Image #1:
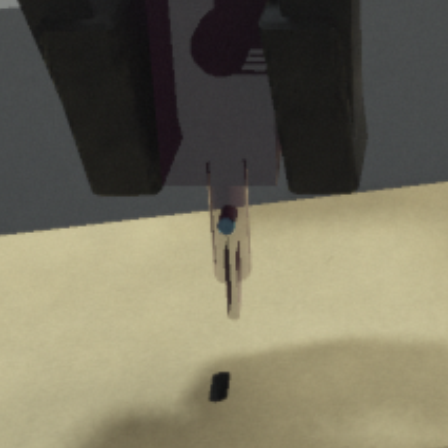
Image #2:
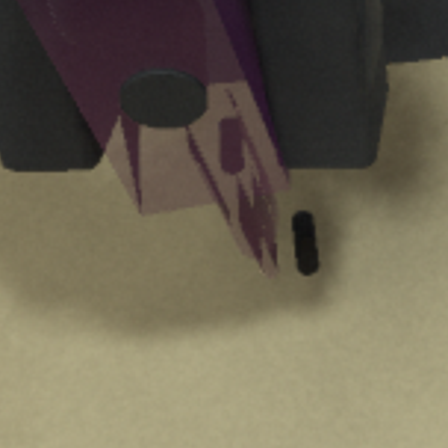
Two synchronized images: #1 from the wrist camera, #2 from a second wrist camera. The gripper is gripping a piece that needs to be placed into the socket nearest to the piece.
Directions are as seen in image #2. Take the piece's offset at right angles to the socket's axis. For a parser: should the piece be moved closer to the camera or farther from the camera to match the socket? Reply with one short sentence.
It should be moved farther from the camera.
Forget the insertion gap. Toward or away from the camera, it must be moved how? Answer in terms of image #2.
Away from the camera
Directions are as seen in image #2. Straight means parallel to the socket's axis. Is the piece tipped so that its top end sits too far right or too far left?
left
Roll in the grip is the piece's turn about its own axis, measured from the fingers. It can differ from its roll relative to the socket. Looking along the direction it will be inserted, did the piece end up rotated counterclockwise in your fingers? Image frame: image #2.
Yes
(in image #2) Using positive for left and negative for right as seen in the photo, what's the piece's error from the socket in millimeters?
+3 mm
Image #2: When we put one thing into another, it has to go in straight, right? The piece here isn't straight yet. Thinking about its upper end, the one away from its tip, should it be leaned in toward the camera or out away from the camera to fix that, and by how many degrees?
In toward the camera, 2 degrees.
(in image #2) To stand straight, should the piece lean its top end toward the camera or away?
toward
